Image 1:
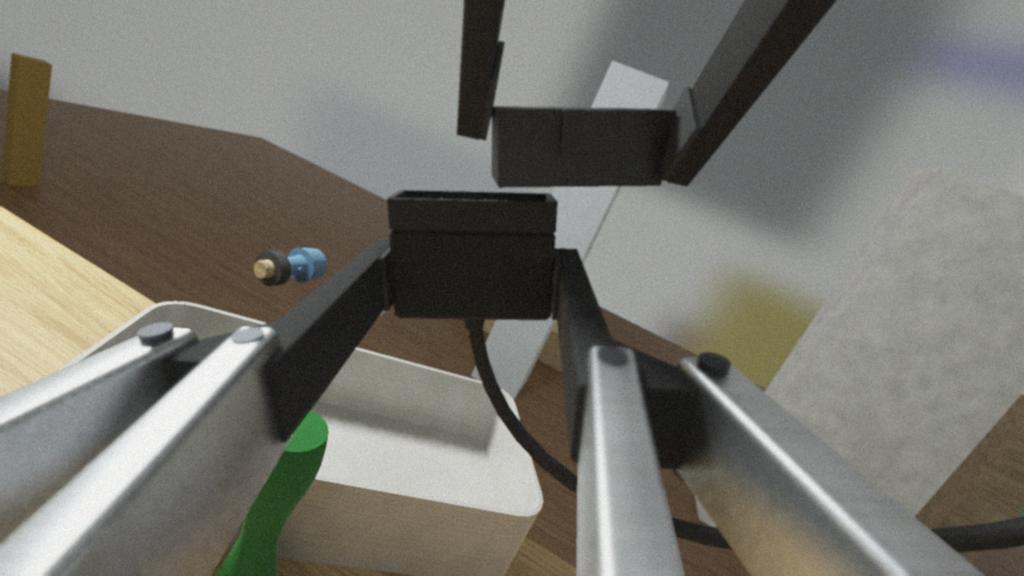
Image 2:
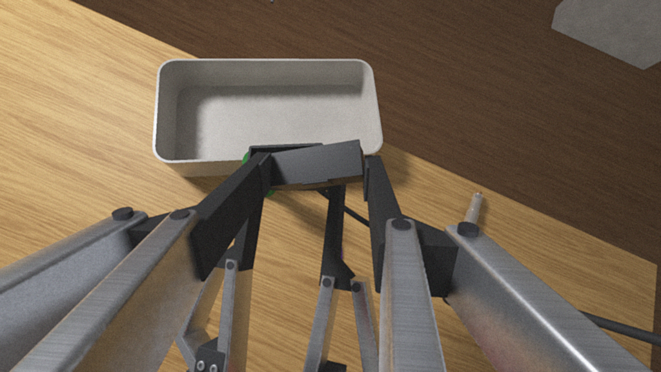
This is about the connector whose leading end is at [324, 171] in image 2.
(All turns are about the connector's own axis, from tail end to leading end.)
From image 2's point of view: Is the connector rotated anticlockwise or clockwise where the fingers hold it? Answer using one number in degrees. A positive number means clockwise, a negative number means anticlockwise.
-7
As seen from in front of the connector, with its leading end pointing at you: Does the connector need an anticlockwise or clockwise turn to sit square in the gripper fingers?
Anticlockwise
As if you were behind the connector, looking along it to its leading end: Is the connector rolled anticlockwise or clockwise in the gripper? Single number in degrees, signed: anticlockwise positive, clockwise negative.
7
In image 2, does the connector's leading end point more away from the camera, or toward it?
Away
